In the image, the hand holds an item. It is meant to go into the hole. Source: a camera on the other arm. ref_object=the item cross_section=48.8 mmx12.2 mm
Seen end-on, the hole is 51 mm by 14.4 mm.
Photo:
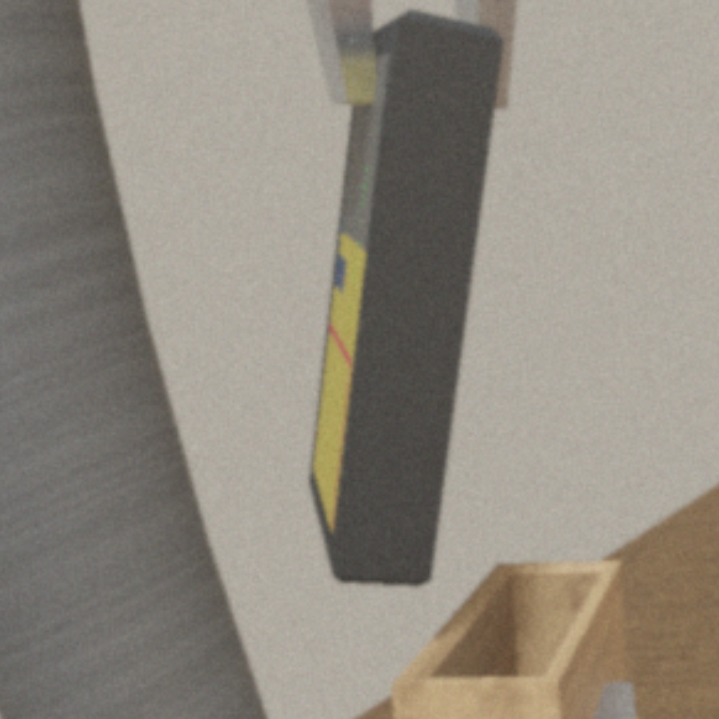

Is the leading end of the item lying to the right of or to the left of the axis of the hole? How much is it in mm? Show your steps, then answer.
Leading end at (362, 534), hole at (523, 613)
Gap along the axis ≈ 11.4 mm
Pushed straight in, it lands at (369, 609)
Its miss has a component of 153.9 px left
Scale that way ≈ 7.15 px/mm
Offset = 153.9 / 7.15 = 21.5 mm
Final answer: Left, 21.5 mm
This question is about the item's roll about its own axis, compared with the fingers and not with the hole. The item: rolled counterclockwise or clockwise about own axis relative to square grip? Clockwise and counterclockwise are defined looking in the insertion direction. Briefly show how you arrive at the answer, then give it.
Across its leading end, its midline runs from (327, 532) to (397, 536)
Square in the fingers, that would run from (330, 536) to (393, 533)
So it's rolled about 23° clockwise
Final answer: Clockwise
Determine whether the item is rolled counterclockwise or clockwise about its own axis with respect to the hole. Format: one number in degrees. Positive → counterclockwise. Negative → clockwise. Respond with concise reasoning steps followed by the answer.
Across its leading end, its midline runs from (327, 532) to (397, 536)
Matched to the hole, that would run from (329, 528) to (396, 540)
So it's rolled about 24° counterclockwise
Final answer: 24
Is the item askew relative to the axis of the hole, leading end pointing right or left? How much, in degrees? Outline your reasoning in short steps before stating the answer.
Leading end at (362, 534)
50 mm back along its center line: (405, 187)
If it were straight, that would be at (333, 181)
The difference has a component of 72.3 px right
At about 7.62 px/mm, that's 72.3 / 7.62 = 9.5 mm
Its back end leans asin(9.5 / 50) = 11° that way, so its leading end points left
Final answer: Left, 11 deg
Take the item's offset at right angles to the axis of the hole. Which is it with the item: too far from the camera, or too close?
Too far from the camera, 9.4 mm.
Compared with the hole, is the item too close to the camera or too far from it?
Too far
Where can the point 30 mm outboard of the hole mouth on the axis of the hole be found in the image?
(511, 407)
